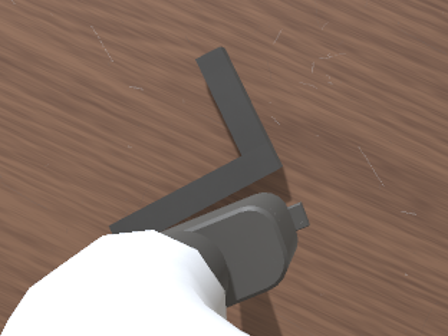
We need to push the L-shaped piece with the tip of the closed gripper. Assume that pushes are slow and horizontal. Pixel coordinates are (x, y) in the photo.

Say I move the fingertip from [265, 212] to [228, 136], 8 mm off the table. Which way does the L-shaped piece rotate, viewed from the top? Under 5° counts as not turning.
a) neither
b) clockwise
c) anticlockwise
c
